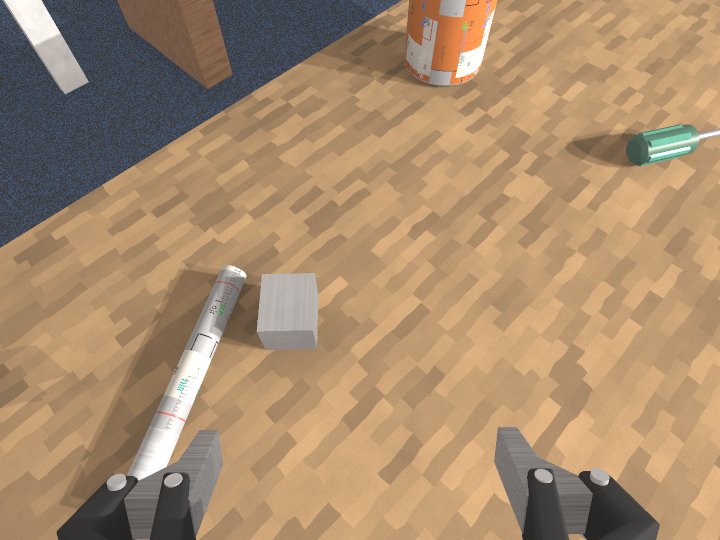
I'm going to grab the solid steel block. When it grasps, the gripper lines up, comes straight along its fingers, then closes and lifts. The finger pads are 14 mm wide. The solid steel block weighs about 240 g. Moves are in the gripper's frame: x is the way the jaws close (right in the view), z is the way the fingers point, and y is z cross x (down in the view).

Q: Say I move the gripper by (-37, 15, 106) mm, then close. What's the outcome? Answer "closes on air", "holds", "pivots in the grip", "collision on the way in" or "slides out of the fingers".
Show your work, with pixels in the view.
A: Open fingertips: (207, 335) and (371, 333)
Their height above the table: 29 mm
Way in: clear.
Between the pads: nothing. They close 2 mm short of it.
Answer: closes on air
